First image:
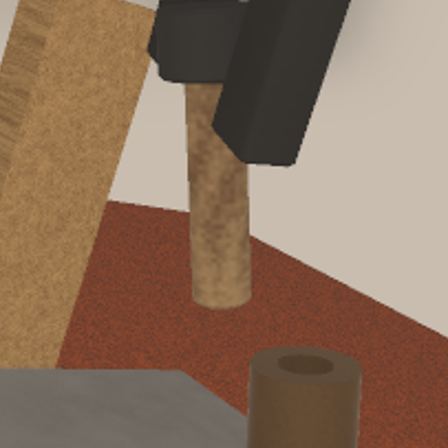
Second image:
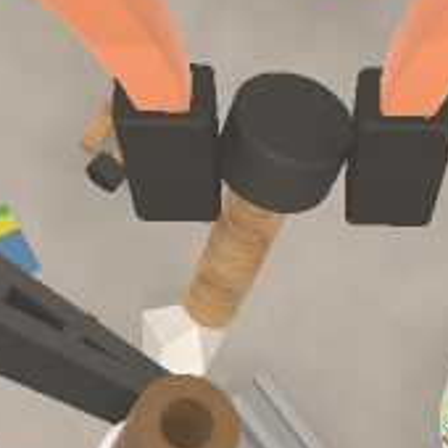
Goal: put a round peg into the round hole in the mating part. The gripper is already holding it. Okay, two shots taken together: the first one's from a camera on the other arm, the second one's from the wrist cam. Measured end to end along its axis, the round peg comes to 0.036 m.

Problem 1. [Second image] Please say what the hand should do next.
Swing the round peg's tail end 5 degrees down in the image, pivoting on its tip. Move the round peg 12.4 mm down in the image. Then push it straight in.
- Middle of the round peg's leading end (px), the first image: (221, 300)
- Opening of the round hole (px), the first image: (305, 364)
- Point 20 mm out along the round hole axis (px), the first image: (313, 215)
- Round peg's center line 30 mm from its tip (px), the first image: (214, 60)
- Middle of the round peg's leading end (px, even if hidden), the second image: (210, 306)
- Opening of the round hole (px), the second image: (187, 424)
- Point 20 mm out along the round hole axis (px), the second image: (231, 360)
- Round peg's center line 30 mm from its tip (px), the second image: (278, 156)
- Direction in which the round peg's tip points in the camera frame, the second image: [-0.29, 0.57, 0.77]
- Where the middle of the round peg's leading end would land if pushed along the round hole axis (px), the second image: (190, 339)
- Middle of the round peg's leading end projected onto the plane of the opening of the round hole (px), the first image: (219, 375)
